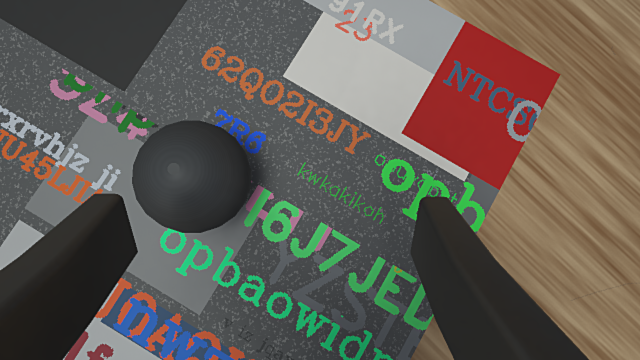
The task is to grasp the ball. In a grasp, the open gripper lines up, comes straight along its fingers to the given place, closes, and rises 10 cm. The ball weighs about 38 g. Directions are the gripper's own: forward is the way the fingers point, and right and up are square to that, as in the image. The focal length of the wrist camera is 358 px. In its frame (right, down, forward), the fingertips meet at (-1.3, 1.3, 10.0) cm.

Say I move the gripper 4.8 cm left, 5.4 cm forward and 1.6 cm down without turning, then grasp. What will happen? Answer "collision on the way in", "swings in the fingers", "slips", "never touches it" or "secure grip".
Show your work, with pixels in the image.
Open fingertips: (81, 180) and (267, 182)
Their height above the table: 2.9 cm
Way in: clear.
The fingers overlap it by 1.9 cm from their tips.
Width at the pads: 4.7 cm
Once gripped, the pads press on it about 15° from head-on.
Weight: about 38 g
Center of mass: (194, 176)
The pads can hold that.
Answer: secure grip

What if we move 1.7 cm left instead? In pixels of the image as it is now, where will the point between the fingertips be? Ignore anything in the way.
(212, 226)

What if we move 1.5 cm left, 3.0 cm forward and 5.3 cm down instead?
(249, 286)

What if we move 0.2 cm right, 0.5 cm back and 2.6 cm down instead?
(281, 306)

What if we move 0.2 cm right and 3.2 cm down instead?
(283, 307)
